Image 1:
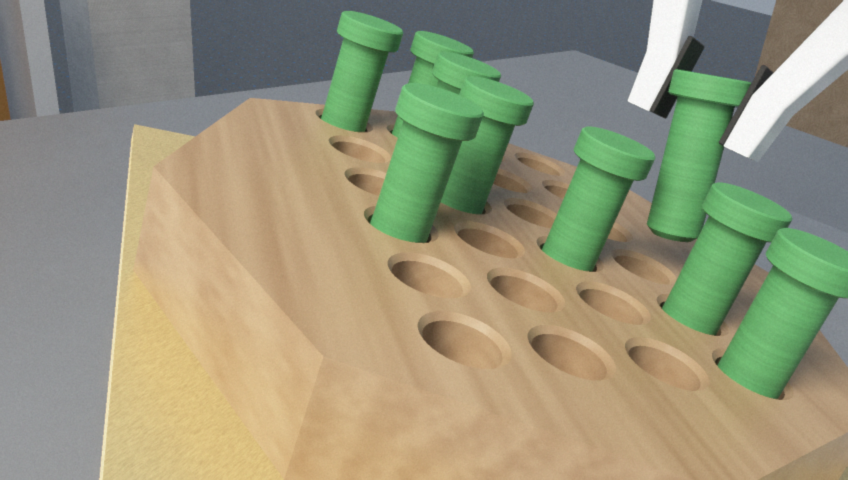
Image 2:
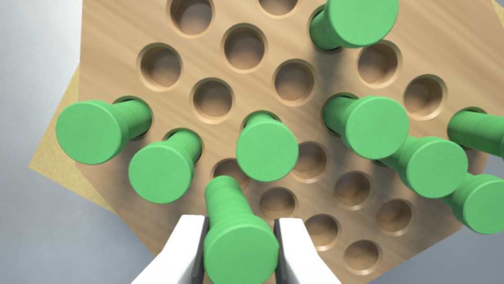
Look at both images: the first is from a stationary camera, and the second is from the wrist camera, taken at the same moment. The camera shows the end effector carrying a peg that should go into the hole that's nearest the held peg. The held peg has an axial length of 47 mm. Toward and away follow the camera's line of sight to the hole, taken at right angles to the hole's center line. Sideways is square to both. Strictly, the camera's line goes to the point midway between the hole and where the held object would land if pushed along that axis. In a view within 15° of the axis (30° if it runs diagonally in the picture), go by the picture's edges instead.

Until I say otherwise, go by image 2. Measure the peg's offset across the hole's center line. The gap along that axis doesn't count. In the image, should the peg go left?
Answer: No

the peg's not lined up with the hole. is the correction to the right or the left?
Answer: to the right

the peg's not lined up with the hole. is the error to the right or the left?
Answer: to the left

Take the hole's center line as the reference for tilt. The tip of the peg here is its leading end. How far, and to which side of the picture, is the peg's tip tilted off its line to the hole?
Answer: 12° to the left

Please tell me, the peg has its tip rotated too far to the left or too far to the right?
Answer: Too far to the left.

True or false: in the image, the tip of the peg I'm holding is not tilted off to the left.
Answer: False

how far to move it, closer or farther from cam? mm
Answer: closer, 1.7 mm

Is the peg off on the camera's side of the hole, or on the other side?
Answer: the other side
